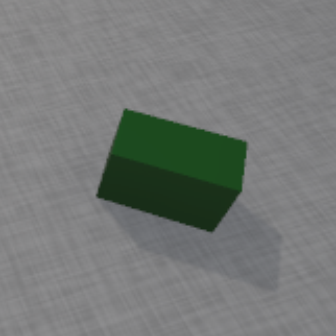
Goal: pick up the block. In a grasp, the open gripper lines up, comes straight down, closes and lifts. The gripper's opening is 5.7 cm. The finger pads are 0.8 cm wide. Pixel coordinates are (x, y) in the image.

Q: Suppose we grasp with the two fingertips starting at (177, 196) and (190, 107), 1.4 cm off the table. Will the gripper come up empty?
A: Yes
